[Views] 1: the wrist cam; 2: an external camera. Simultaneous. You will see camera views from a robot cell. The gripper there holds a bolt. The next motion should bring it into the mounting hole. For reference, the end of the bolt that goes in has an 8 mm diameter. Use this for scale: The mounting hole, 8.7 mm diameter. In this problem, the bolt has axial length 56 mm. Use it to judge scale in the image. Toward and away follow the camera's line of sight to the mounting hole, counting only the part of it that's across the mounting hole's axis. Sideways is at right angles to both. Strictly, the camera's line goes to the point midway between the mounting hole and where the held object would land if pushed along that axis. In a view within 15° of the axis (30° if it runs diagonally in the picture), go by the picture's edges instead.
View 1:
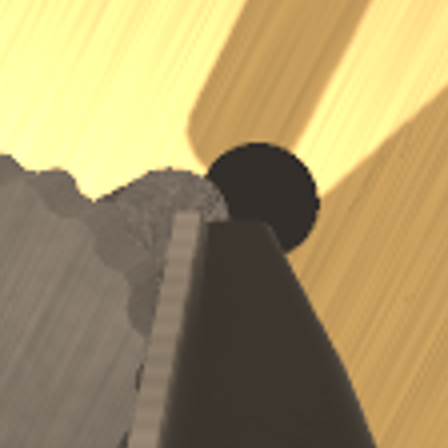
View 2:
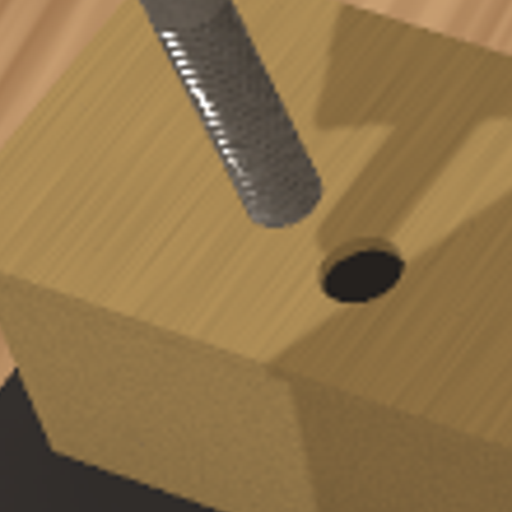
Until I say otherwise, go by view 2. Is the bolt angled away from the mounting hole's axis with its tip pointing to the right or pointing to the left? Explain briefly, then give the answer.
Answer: Tip at (285, 199)
20 mm back along its center line: (218, 64)
If it were straight, that would be at (235, 62)
The difference has a component of 17.1 px to the left
At about 10.65 px/mm, that's 17.1 / 10.65 = 1.6 mm
Its tail end leans asin(1.6 / 20) = 5° that way, so its tip points to the right
Final answer: Right
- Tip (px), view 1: (174, 223)
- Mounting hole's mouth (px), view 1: (258, 202)
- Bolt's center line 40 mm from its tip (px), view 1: (33, 311)
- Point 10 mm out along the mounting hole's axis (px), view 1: (247, 218)
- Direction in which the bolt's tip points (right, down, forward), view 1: [0.08, -0.12, 0.99]
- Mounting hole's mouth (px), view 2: (360, 270)
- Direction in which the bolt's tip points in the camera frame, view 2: [0.17, 0.65, 0.74]
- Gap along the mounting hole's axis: 11.5 mm
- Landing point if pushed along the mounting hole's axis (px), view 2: (313, 274)
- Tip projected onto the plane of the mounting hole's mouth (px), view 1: (191, 204)
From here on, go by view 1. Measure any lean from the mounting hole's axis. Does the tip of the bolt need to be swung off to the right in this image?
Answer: No.
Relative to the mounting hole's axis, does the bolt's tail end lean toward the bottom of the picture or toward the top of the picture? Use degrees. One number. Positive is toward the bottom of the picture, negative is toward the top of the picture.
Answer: 0
